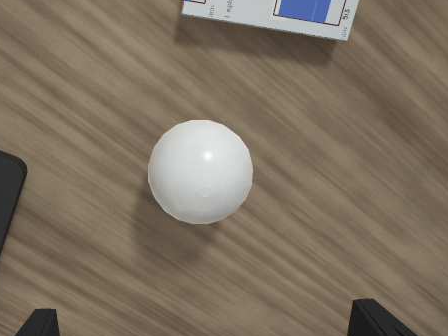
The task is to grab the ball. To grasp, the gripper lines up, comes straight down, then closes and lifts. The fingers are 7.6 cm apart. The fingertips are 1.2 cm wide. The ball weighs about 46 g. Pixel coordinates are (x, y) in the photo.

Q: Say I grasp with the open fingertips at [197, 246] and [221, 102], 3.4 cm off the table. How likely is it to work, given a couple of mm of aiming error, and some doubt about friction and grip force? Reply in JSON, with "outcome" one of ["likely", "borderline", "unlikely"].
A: {"outcome": "borderline"}
